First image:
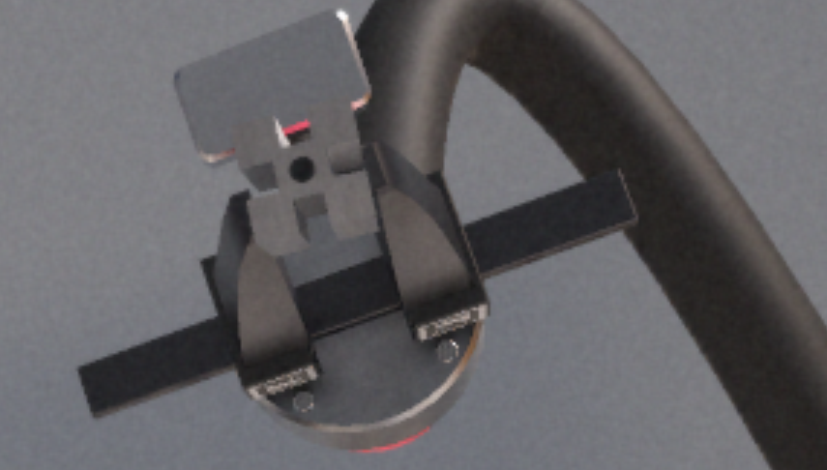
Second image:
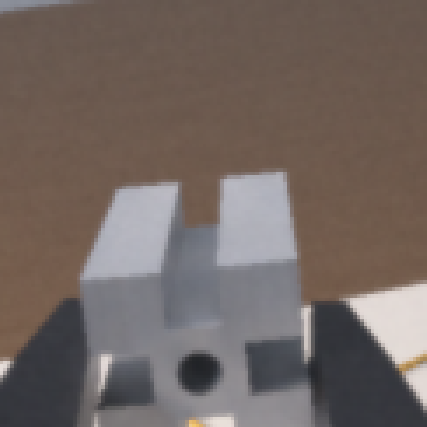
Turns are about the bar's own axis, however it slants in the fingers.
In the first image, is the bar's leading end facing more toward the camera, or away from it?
toward
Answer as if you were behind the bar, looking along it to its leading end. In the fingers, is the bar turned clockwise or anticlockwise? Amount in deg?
7° anticlockwise
